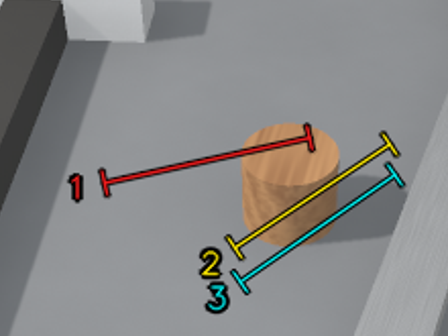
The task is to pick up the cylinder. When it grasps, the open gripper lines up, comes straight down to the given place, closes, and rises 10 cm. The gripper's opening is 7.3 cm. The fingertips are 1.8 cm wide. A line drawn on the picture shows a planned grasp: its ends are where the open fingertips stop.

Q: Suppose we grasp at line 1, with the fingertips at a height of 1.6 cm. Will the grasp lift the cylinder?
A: No.
